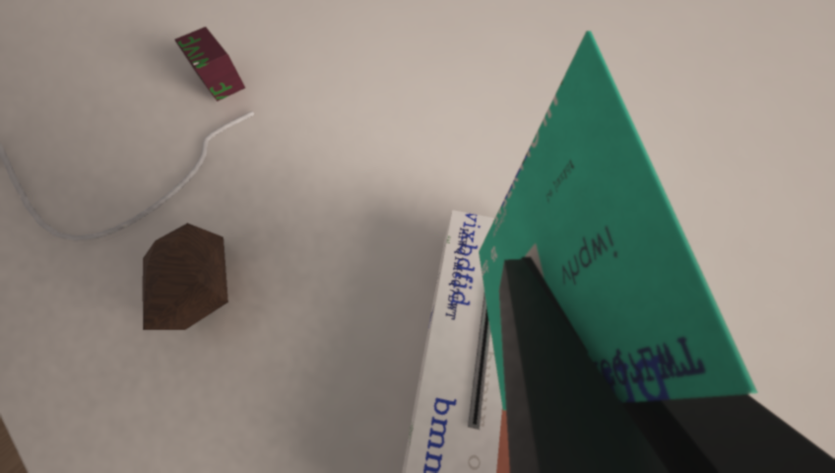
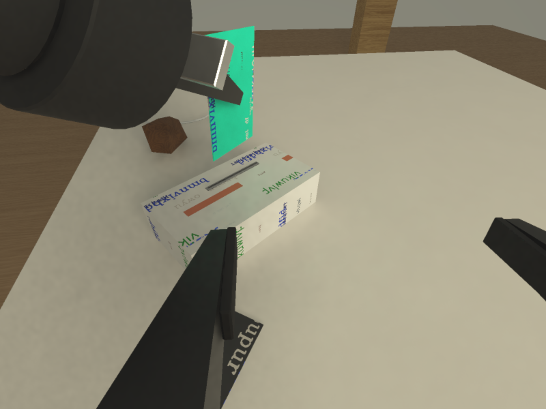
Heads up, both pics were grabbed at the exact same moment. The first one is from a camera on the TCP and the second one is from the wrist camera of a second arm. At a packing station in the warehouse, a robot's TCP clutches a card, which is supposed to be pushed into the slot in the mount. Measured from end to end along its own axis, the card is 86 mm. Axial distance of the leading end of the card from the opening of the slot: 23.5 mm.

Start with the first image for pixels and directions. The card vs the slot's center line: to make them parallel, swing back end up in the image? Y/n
No
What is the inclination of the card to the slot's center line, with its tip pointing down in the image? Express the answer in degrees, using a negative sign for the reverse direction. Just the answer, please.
3
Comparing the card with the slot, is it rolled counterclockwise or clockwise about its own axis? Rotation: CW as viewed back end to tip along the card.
Counterclockwise
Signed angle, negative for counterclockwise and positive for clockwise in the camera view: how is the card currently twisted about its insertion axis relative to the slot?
-15°
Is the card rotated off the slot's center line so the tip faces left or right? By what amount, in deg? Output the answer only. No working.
Left, 1 degree
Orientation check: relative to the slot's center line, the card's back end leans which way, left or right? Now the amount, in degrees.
Right, 1 degree
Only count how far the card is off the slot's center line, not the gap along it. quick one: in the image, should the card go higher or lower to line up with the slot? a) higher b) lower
b
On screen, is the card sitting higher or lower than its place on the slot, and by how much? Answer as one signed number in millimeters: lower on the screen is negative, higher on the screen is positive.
+5.9 mm
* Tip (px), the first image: (490,323)
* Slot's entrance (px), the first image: (483,348)
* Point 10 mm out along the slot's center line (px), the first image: (489,345)
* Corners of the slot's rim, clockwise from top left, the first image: (489,285), (492,285), (477,422), (472,421)
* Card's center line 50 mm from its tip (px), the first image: (544,268)
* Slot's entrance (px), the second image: (233,174)
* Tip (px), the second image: (234,147)
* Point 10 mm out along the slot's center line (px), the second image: (232,165)
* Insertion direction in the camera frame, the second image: [-0.02, 0.74, 0.68]
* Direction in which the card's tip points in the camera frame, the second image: [-0.06, 0.76, 0.64]
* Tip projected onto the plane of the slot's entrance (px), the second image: (236,170)
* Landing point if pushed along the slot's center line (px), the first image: (477,333)
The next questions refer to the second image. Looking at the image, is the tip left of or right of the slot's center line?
Right
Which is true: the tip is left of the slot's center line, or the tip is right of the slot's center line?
Right
